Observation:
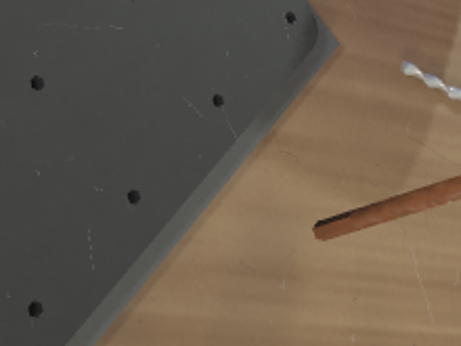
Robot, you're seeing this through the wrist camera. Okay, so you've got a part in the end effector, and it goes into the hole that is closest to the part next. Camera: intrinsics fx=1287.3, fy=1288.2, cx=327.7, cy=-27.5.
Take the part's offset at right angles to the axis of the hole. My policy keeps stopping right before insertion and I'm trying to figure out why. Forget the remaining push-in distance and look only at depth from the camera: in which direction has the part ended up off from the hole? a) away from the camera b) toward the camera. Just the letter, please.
a
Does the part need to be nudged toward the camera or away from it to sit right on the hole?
Toward it
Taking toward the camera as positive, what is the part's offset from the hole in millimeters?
-4 mm
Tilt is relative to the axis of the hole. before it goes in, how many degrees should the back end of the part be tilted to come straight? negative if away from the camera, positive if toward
-2.2°
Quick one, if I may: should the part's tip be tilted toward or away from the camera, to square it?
Toward
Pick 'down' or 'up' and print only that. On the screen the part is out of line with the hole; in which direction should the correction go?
down
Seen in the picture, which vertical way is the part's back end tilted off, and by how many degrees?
Up, 2.9°
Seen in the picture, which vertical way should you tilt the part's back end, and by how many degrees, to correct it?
Down, 2.9°
